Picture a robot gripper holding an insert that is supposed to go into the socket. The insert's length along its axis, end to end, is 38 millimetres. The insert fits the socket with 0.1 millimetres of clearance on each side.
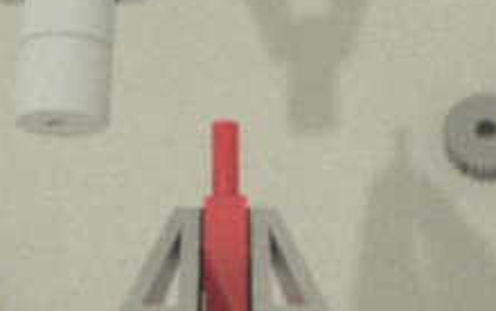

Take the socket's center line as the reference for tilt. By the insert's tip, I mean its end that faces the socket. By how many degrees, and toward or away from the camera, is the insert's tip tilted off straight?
12.8 degrees, toward the camera.
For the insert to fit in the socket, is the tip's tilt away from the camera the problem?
No
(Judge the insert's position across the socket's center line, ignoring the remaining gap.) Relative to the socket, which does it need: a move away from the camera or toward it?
away
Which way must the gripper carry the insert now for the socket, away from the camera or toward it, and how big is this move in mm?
Away from the camera, 8 mm.
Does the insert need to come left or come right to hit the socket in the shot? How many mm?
Left, 28 mm
